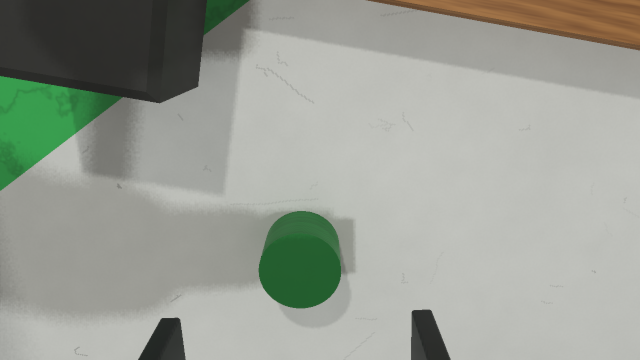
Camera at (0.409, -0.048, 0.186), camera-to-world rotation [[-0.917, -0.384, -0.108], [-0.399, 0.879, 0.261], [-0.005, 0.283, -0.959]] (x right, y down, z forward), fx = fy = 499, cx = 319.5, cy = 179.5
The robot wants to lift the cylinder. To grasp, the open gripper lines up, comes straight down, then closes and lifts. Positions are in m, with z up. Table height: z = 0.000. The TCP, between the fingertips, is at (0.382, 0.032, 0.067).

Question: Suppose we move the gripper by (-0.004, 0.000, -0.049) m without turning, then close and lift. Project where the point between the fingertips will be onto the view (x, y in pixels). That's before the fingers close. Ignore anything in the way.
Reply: (313, 270)

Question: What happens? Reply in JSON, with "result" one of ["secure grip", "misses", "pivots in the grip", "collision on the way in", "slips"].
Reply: {"result": "secure grip"}

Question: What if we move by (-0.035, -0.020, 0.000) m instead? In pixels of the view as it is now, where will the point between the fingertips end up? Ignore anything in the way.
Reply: (443, 334)

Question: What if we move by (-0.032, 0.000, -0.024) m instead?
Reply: (391, 337)

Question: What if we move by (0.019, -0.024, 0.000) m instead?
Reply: (265, 247)

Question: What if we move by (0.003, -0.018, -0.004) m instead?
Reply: (313, 283)
